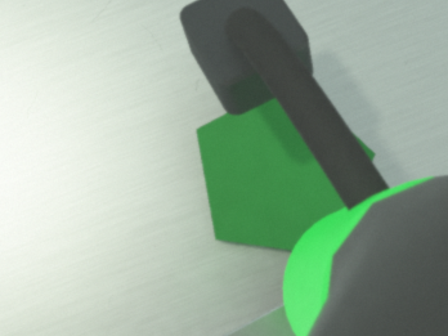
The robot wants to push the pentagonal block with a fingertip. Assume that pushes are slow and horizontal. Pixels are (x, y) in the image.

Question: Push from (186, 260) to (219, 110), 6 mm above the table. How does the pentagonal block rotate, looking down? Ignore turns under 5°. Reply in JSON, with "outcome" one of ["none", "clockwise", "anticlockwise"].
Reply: {"outcome": "clockwise"}
